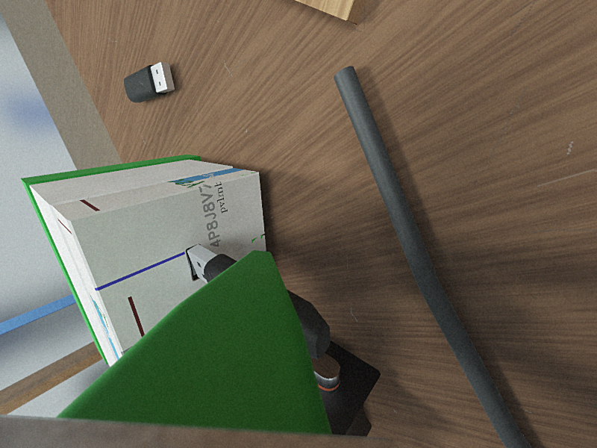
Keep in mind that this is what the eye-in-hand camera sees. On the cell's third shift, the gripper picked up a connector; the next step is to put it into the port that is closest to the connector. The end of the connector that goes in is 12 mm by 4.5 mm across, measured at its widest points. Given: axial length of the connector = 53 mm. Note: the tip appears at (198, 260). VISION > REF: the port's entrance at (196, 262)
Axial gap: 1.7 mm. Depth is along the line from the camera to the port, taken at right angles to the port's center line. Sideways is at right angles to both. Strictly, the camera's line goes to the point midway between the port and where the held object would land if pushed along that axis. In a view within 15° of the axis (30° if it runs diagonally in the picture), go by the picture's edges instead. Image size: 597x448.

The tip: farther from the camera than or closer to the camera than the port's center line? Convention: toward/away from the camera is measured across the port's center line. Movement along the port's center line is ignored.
Closer

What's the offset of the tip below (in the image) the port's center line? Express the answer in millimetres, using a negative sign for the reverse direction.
-1

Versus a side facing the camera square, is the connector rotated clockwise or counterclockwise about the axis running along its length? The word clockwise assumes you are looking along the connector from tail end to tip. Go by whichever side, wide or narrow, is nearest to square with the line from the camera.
Clockwise
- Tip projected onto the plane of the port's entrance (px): (195, 259)

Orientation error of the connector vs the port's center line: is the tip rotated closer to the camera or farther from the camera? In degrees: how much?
Closer, 3°

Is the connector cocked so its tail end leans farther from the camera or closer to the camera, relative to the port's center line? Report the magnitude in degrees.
Farther, 3°
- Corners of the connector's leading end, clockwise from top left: (186, 250), (198, 243), (208, 269), (197, 277)

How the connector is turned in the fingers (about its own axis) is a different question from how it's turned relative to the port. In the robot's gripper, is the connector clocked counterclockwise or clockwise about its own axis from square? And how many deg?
Counterclockwise, 21°
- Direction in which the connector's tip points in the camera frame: [-0.77, -0.27, 0.58]

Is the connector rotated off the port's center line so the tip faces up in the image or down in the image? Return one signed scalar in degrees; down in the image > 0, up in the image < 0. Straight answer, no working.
-2

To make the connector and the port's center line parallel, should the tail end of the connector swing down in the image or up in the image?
Up

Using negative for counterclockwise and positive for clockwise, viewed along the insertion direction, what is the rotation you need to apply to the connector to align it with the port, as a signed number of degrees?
+10°

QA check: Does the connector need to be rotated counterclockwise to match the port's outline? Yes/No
No
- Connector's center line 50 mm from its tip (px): (314, 336)
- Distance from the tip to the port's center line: 1 mm
